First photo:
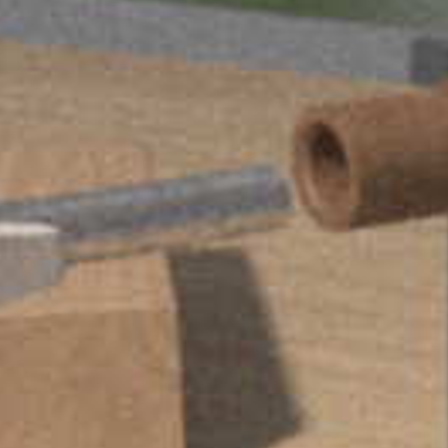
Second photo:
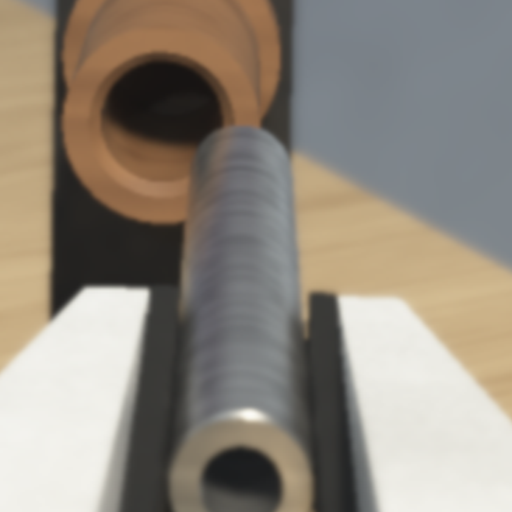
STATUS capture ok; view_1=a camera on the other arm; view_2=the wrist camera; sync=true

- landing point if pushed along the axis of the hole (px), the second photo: (241, 136)
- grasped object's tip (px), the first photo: (275, 197)
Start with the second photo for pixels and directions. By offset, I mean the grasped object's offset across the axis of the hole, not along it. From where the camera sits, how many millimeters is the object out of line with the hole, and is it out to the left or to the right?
7.0 mm, to the right
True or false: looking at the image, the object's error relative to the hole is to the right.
True
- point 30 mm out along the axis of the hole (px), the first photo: (100, 199)
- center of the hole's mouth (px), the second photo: (161, 124)
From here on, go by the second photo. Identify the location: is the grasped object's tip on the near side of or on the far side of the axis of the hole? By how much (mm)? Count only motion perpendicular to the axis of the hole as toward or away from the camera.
far side, 0.3 mm
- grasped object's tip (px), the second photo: (241, 176)
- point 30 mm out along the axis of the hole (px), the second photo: (143, 249)
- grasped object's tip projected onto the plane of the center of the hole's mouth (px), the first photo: (352, 186)
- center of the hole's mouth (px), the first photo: (324, 169)
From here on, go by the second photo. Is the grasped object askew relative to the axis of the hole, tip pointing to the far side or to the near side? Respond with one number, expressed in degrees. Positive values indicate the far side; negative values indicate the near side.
0
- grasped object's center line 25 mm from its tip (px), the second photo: (241, 297)
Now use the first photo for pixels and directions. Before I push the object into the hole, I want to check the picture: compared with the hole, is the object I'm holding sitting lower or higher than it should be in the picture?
lower
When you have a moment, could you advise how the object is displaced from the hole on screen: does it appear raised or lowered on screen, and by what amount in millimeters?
Lowered, 2.7 mm
